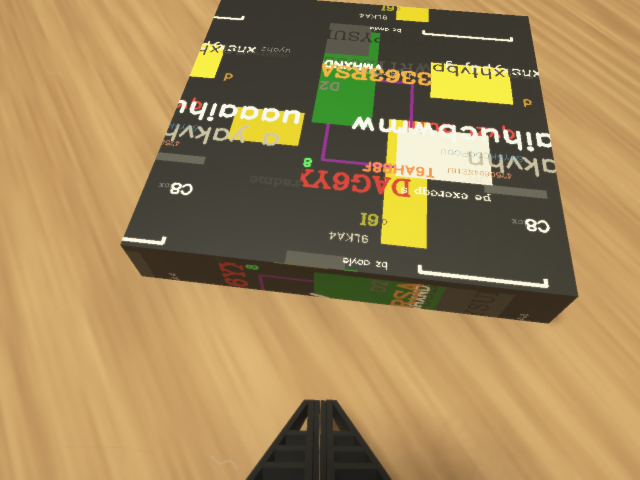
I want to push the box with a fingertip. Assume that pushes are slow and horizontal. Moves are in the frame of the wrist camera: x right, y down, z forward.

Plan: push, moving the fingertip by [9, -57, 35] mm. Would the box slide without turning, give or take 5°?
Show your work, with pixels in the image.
The push goes from [320, 405] to [346, 214].
In the image, it goes mostly up.
The center of mass is at [358, 130]. Projected to the push's height, it's at [359, 118].
The push's line passes through the center of mass.
Pushing up, through the center of mass, slides it with almost no turn.
Answer: Yes

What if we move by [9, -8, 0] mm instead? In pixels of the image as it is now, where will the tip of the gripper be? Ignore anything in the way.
[353, 378]

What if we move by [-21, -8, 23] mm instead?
[256, 358]

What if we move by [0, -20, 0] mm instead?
[320, 335]

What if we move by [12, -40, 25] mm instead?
[356, 262]

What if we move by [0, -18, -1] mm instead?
[320, 341]
